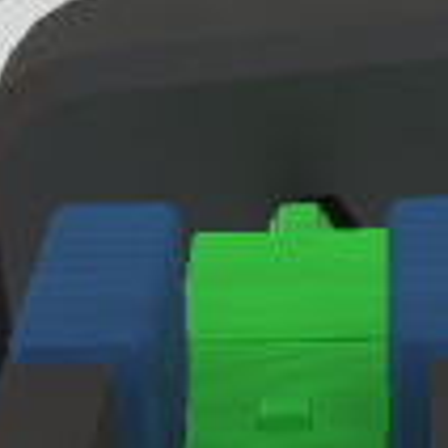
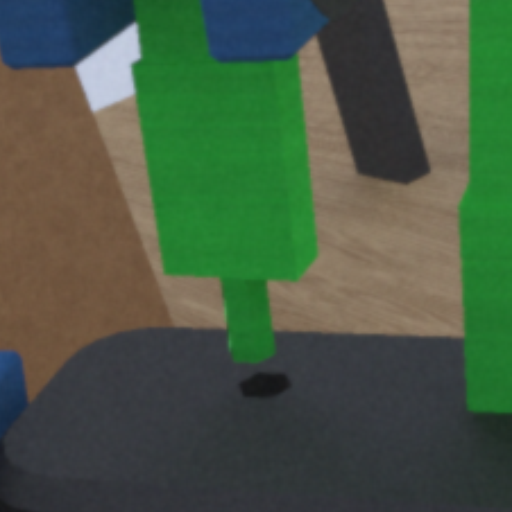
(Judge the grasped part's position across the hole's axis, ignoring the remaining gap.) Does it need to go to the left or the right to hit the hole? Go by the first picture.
right

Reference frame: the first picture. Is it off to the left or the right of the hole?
left

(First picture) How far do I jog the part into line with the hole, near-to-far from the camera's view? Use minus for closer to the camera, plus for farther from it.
+0.7 mm
